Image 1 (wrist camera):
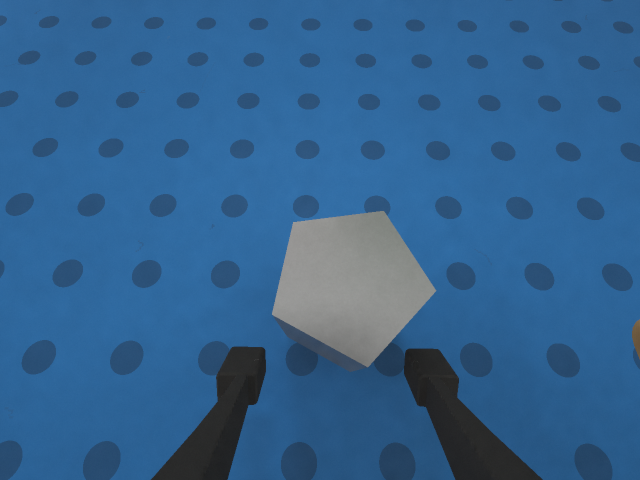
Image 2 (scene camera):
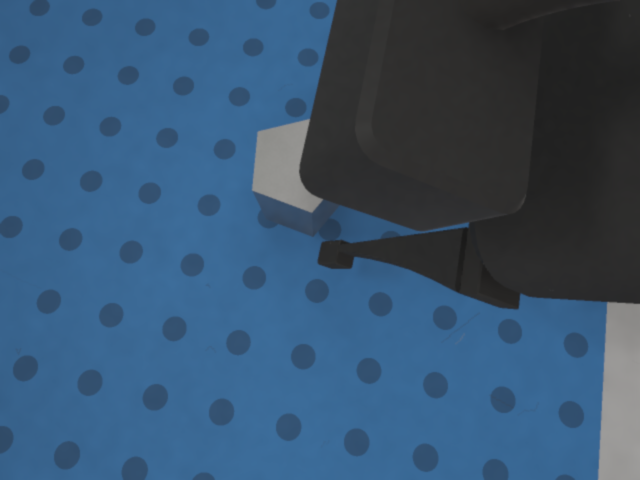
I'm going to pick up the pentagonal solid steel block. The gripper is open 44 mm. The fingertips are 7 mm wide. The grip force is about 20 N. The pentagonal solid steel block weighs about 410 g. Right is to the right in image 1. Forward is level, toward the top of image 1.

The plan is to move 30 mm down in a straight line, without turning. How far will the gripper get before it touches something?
About 14 mm
